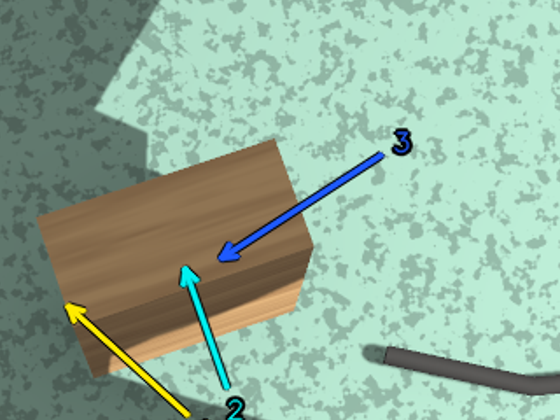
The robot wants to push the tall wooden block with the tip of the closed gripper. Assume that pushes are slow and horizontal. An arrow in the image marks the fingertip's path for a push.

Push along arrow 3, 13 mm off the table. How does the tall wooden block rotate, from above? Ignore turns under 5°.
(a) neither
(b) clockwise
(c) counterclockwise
a
